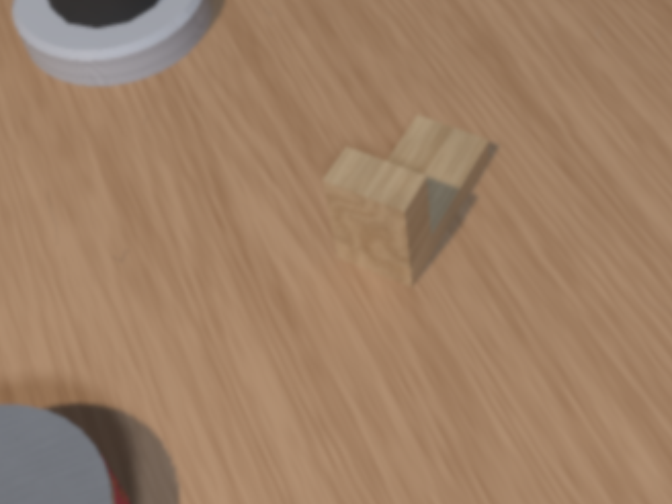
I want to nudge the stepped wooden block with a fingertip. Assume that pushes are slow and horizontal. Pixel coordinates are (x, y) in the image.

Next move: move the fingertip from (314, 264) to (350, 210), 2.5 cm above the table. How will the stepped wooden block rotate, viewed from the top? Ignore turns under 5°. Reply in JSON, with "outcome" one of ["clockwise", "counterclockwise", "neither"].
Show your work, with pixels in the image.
In the image, it goes mostly up.
The center of mass is at (400, 202). Projected to the push's height, it's at (398, 188).
The push's line passes left of the center of mass.
Pushing up, left of the center of mass, turns it clockwise.
Answer: {"outcome": "clockwise"}
